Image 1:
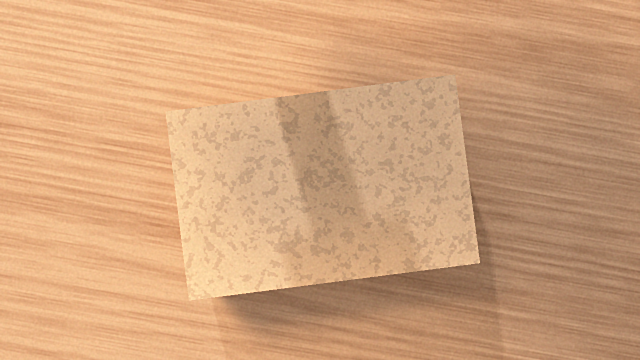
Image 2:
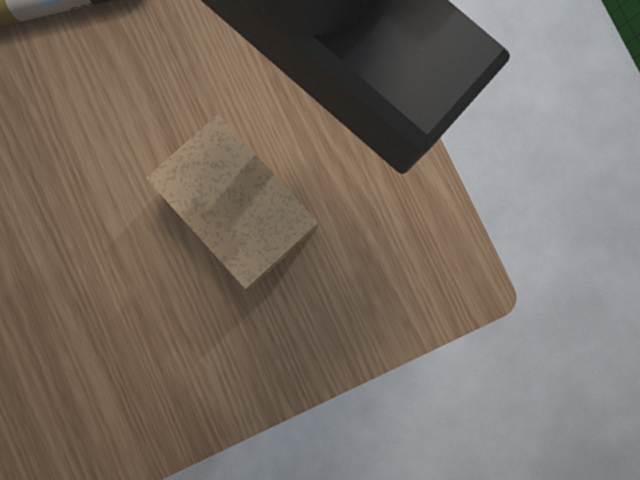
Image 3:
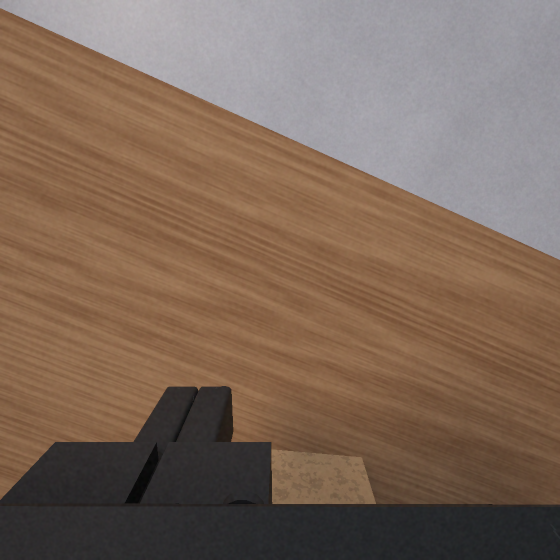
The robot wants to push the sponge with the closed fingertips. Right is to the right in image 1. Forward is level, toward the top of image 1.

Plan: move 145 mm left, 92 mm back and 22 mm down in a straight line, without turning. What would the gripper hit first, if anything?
Nothing
